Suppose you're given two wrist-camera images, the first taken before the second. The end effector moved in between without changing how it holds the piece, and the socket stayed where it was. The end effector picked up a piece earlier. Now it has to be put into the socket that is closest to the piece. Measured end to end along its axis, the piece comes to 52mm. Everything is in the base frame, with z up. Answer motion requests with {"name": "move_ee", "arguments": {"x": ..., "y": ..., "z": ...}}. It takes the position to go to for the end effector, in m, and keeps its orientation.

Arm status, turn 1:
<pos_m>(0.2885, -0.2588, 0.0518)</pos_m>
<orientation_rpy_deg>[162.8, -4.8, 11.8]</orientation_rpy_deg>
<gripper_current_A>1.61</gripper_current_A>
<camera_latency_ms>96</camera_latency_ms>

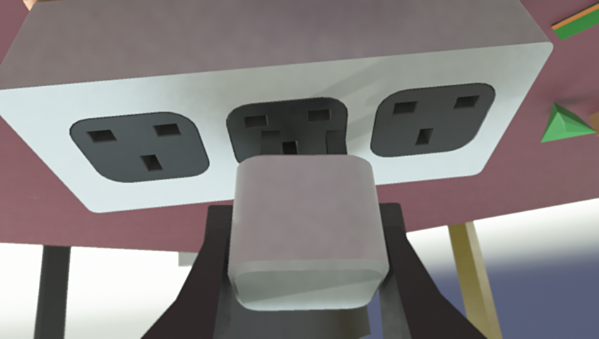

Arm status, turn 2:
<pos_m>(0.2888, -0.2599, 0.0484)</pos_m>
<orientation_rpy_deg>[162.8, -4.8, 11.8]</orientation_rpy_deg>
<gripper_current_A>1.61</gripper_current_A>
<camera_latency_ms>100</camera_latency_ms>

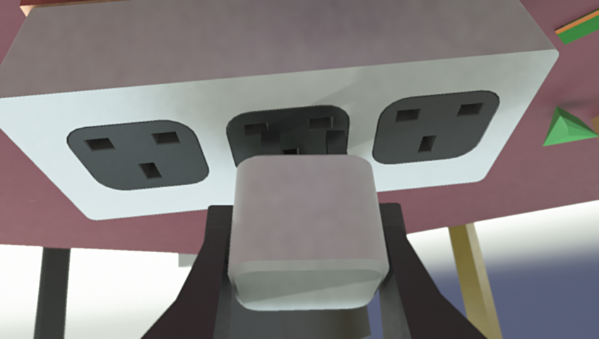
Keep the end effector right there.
{"name": "move_ee", "arguments": {"x": 0.2888, "y": -0.2599, "z": 0.0484}}
